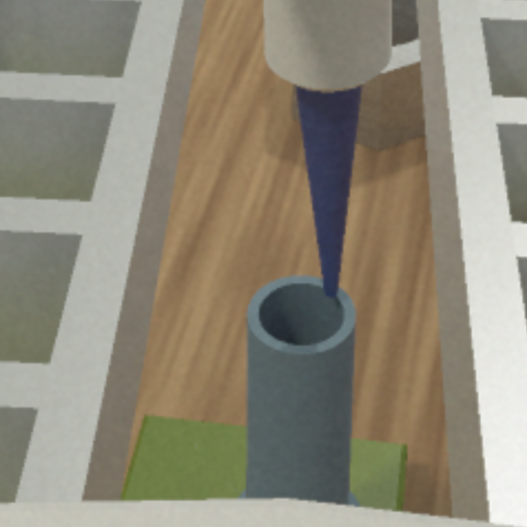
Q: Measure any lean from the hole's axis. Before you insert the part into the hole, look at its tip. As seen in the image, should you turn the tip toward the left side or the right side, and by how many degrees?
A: The left side, 1.9 degrees
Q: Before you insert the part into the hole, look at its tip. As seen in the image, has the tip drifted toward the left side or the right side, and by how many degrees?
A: The right side, 1.9 degrees
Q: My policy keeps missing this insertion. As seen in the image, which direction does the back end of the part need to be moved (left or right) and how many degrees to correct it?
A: Right, 1.9 degrees
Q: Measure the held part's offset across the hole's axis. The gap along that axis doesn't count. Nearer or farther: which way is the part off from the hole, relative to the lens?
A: Farther
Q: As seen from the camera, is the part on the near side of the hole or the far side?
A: far
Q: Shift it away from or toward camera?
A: Toward
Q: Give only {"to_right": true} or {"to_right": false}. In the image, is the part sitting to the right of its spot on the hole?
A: {"to_right": true}
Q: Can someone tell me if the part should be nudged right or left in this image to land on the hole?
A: It should be nudged left.
